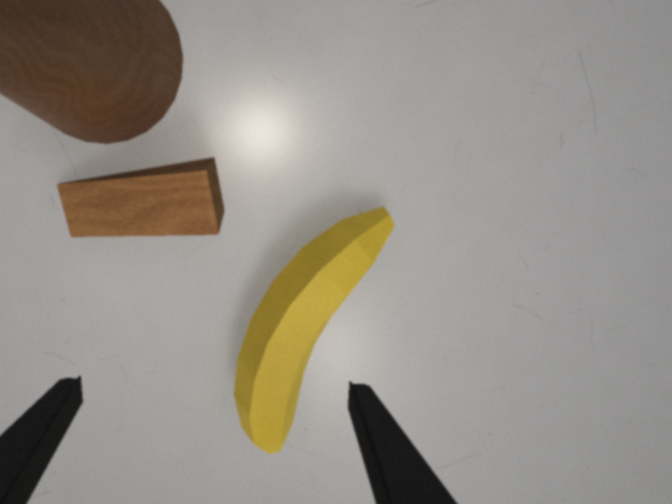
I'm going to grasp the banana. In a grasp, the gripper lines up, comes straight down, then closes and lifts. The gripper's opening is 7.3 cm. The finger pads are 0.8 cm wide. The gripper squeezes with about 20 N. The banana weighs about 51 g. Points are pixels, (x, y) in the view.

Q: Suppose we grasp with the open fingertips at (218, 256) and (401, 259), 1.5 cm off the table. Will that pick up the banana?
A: No
